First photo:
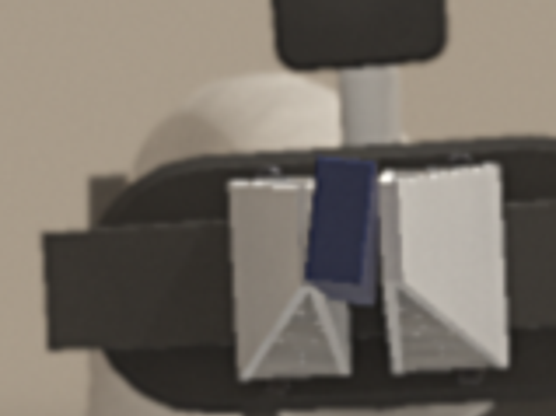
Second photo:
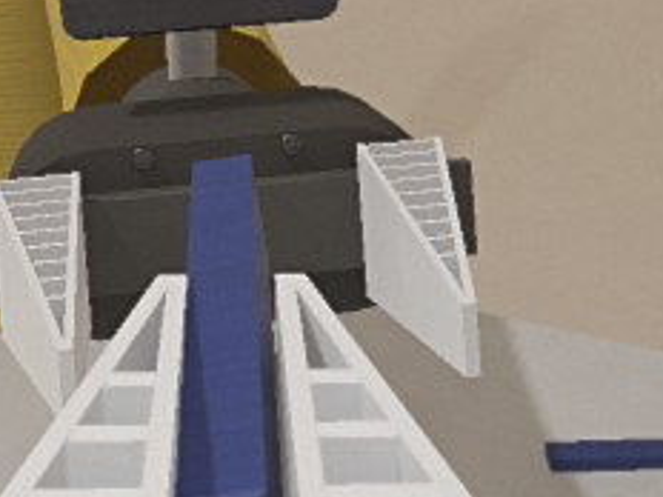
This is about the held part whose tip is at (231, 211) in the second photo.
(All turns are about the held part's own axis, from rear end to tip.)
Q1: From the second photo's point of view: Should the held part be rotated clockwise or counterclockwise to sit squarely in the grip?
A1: clockwise
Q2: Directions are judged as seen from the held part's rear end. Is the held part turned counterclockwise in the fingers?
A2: yes
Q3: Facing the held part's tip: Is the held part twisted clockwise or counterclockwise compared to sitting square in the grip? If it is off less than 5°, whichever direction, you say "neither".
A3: clockwise
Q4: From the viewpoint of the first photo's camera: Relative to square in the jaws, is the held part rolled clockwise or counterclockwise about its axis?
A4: clockwise
